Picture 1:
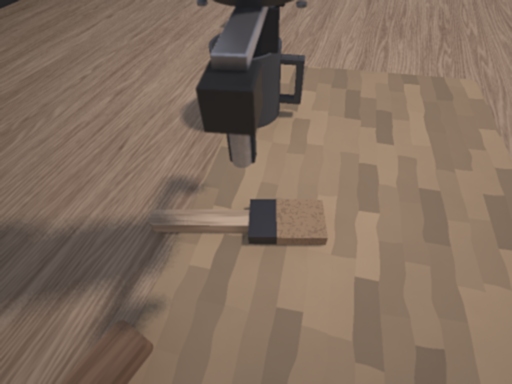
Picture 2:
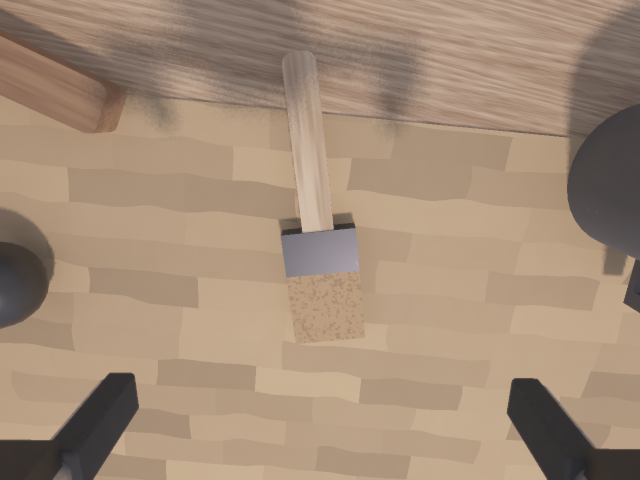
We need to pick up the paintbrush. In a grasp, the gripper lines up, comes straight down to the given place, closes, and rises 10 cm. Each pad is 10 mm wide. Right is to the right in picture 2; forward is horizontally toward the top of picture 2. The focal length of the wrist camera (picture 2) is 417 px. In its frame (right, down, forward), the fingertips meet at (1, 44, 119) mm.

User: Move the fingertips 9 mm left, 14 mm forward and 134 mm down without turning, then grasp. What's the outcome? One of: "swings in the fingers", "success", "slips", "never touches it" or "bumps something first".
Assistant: success

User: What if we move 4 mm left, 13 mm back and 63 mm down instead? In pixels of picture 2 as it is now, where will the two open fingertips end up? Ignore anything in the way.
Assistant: (193, 325) and (434, 328)

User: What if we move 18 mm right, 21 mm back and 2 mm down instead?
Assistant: (207, 444) and (555, 449)

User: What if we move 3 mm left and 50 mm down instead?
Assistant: (185, 311) and (448, 315)

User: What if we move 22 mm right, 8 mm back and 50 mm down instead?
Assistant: (247, 330) and (508, 333)

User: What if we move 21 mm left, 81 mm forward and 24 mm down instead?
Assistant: (68, 96) and (436, 98)
